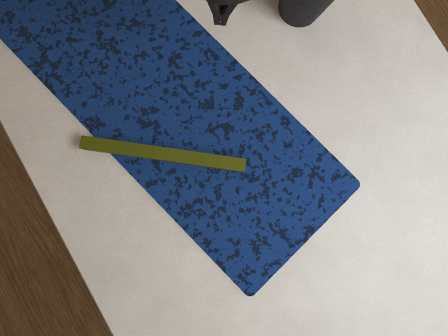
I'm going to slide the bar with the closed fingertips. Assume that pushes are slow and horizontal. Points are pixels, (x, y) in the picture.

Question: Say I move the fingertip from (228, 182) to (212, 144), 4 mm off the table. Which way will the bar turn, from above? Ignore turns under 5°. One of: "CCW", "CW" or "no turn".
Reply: CCW
